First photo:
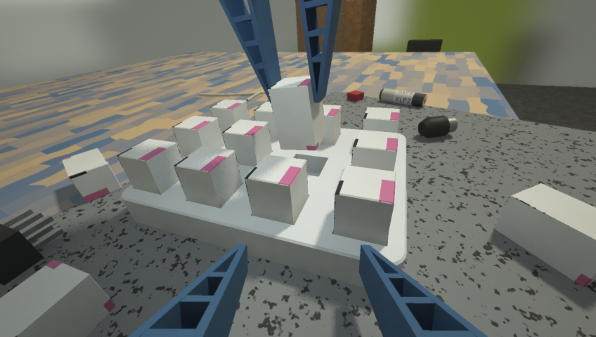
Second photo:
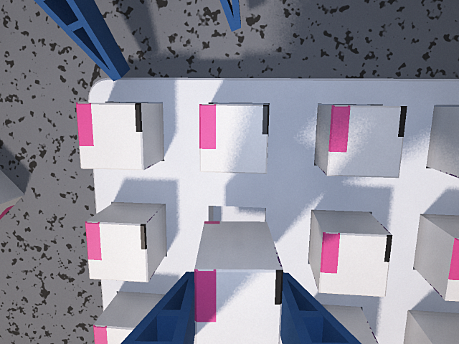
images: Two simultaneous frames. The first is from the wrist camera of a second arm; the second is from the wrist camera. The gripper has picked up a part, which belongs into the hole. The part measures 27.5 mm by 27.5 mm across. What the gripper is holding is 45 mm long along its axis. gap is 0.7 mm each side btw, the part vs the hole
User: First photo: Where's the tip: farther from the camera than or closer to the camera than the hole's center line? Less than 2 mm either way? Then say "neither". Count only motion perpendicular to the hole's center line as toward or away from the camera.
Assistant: neither
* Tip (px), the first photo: (304, 142)
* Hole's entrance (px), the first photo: (306, 164)
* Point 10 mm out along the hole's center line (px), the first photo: (306, 153)
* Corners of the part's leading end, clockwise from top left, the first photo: (294, 134), (325, 134), (315, 150), (282, 149)
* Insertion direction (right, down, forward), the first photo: [0.06, 0.84, 0.54]
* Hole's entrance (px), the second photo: (236, 233)
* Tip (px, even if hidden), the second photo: (235, 250)
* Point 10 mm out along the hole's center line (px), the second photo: (235, 241)
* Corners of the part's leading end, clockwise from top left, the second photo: (206, 222), (265, 222), (263, 277), (206, 276)
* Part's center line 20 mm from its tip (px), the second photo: (236, 271)
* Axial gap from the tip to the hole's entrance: 20 mm
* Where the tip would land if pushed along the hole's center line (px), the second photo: (238, 233)
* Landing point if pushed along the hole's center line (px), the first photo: (305, 164)
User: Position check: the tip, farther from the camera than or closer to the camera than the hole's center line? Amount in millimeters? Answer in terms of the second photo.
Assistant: 1 mm closer
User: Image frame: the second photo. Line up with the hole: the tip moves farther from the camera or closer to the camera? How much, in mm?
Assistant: 1 mm farther
